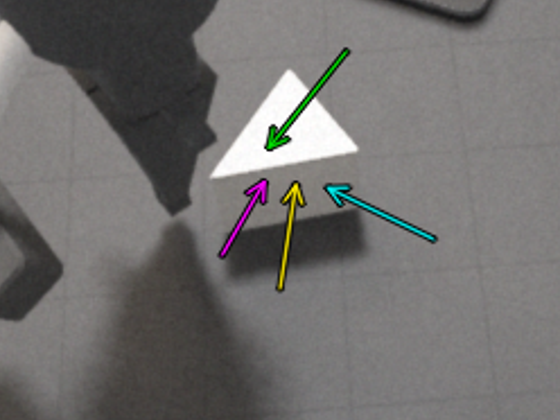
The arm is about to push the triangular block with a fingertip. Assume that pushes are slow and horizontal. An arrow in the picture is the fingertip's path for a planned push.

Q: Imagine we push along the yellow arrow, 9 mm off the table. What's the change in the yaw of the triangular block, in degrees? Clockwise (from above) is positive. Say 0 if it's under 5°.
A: 0
